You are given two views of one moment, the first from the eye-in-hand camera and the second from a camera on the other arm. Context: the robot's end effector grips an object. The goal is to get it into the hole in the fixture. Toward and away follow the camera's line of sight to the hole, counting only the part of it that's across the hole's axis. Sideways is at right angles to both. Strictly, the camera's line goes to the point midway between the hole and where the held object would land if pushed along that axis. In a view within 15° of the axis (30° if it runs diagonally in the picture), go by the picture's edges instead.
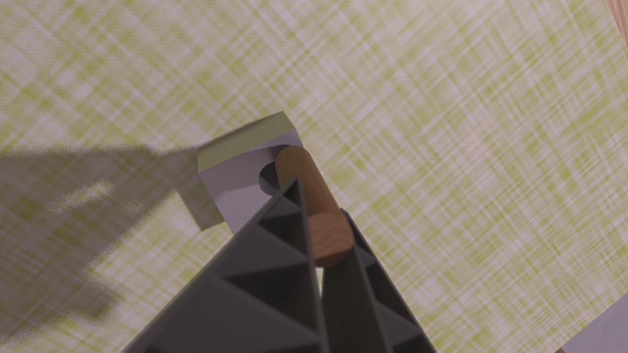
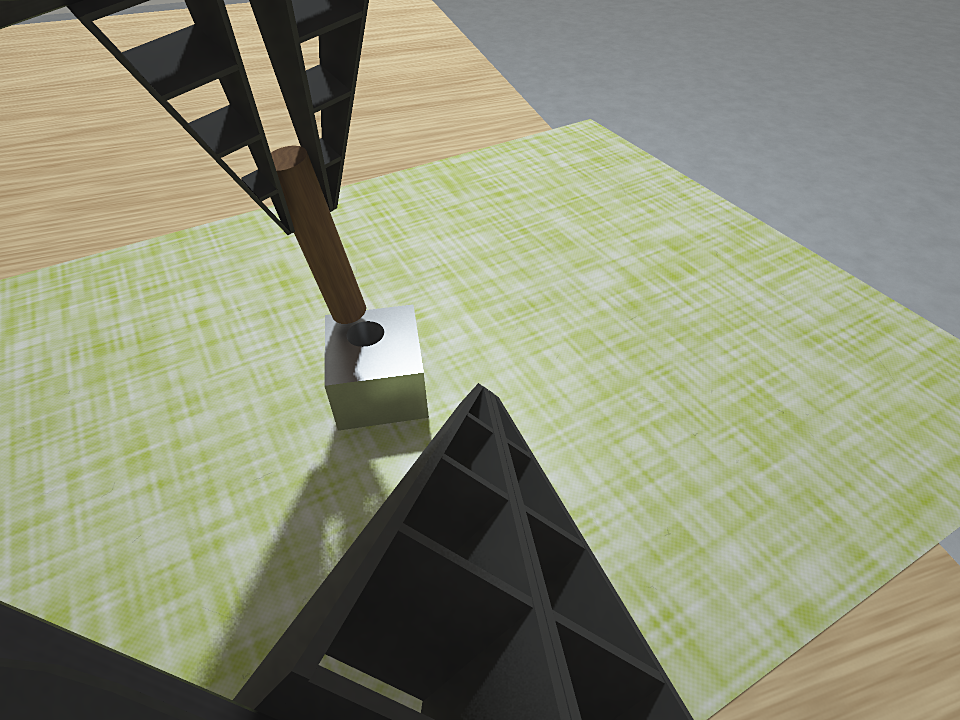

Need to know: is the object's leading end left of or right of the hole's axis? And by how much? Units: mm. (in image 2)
Left, 4.7 mm
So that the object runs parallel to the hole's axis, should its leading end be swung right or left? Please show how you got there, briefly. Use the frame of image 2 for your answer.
Leading end at (349, 311)
50 mm back along its center line: (308, 213)
If it were straight, that would be at (325, 206)
The difference has a component of 18.3 px left
At about 2.83 px/mm, that's 18.3 / 2.83 = 6.5 mm
Its tail end leans asin(6.5 / 50) = 7° that way, so its leading end points right
Answer: Left
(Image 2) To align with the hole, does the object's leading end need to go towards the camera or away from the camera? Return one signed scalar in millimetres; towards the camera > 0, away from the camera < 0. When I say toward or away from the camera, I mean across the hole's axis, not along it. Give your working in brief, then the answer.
Image 2: leading end at (349, 311), hole at (365, 333)
Image 1: leading end at (294, 163), hole at (277, 179)
Let g be the gap along the axis, d the offset away from image 2's camera, and s the offset to the right in image 2
s ≈ -4.7 mm
In image 2 it looks 10.7 mm out along the axis: 0.75 g + 0.67 d + 0.01 s = 10.7
In image 1 it looks 8.6 mm across the axis (right is positive): 0.99 d + 0.13 s = 8.6
Solving: g = 6.0 mm, d = 9.3 mm
Answer: 9.3
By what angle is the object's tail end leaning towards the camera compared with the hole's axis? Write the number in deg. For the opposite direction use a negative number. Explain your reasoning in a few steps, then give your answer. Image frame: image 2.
Leading end at (349, 311)
50 mm back along its center line: (308, 213)
If it were straight, that would be at (325, 206)
The difference has a component of 3.1 px towards the camera
At about 1.43 px/mm, that's 3.1 / 1.43 = 2.2 mm
Its tail end leans asin(2.2 / 50) = 3° that way, so its leading end points away from the camera
Answer: 3
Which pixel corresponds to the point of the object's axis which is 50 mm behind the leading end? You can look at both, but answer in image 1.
(311, 209)
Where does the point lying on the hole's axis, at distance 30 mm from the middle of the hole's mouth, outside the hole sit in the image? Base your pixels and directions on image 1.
(291, 211)
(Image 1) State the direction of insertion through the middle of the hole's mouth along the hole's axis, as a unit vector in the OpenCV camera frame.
[-0.24, -0.37, 0.90]
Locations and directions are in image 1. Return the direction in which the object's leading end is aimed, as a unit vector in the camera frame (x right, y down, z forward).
[-0.14, -0.29, 0.95]
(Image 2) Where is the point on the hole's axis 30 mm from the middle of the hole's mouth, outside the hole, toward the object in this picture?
(353, 276)
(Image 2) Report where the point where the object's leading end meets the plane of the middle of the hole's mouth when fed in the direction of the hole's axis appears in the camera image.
(351, 321)
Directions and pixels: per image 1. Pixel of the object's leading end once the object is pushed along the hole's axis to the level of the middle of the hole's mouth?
(291, 158)
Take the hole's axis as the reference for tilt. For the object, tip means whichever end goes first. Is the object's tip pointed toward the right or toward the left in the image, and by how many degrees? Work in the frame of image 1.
Toward the right, 3°
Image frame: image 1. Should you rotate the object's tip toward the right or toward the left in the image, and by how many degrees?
Toward the left, 3°
